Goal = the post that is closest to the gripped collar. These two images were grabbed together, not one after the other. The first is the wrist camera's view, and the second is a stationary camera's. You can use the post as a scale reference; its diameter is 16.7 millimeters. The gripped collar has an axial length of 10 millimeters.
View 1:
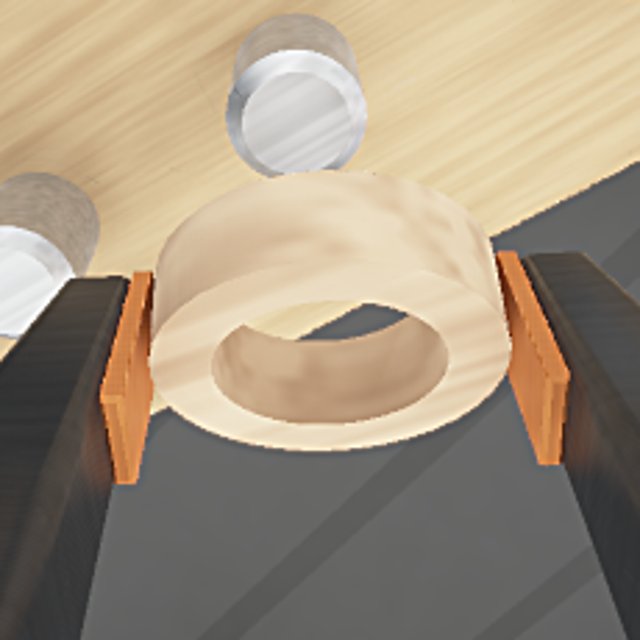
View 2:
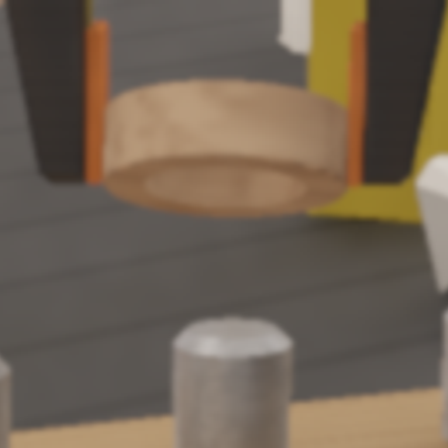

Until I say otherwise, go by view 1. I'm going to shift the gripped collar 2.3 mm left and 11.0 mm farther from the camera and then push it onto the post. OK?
Not yet. That move goes the wrong way. Swing the gripped collar's tail end 25° closer to the camera, pivoting on its leading end. Shift the gripped collar 2.3 mm left and 11.0 mm closer to the camera. Then slide it straight on.
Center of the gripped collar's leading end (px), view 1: [324, 281]
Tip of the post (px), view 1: [296, 124]
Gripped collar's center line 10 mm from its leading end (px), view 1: [329, 364]
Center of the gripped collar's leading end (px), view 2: [224, 187]
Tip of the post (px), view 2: [232, 329]
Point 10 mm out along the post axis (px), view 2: [233, 259]
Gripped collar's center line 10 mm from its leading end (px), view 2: [227, 118]
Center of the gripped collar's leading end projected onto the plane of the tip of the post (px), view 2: [223, 312]
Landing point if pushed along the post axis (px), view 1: [319, 208]
